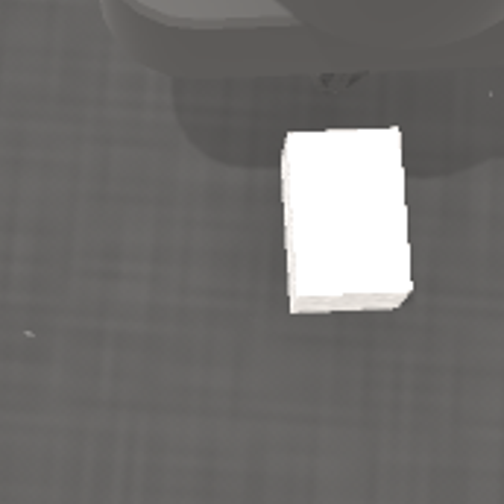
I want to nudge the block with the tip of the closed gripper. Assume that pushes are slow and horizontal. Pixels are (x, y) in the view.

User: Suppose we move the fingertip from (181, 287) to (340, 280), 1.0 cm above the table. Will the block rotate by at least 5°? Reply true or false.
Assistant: true
